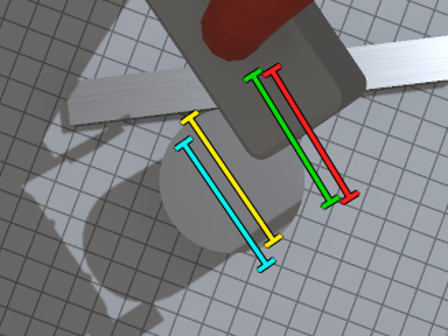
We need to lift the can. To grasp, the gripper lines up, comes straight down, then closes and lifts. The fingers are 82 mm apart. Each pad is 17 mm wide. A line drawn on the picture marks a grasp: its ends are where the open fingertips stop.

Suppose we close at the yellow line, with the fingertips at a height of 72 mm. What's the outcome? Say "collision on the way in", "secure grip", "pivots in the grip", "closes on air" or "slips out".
secure grip
